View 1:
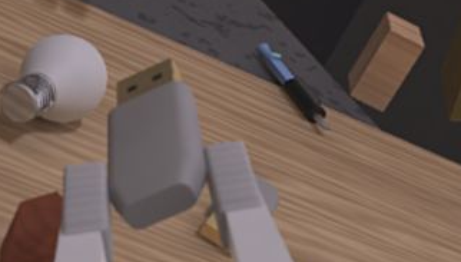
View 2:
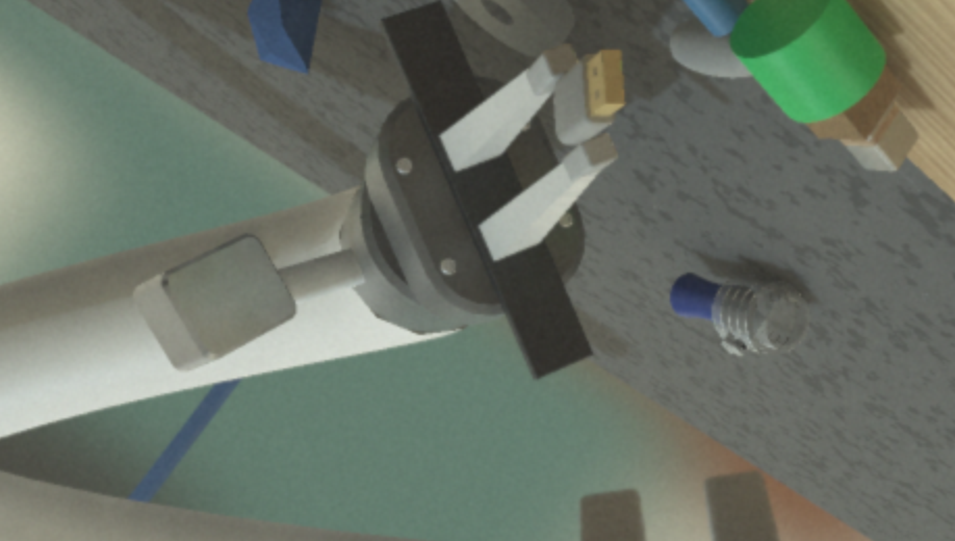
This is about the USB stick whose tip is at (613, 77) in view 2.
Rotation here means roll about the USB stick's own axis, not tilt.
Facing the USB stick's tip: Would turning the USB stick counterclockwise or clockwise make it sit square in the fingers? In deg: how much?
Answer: Counterclockwise, 19°

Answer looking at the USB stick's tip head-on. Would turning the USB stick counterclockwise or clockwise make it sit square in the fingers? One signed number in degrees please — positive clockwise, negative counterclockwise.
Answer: -19

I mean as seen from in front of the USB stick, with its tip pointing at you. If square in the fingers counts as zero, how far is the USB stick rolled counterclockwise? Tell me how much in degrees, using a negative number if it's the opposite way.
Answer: -19
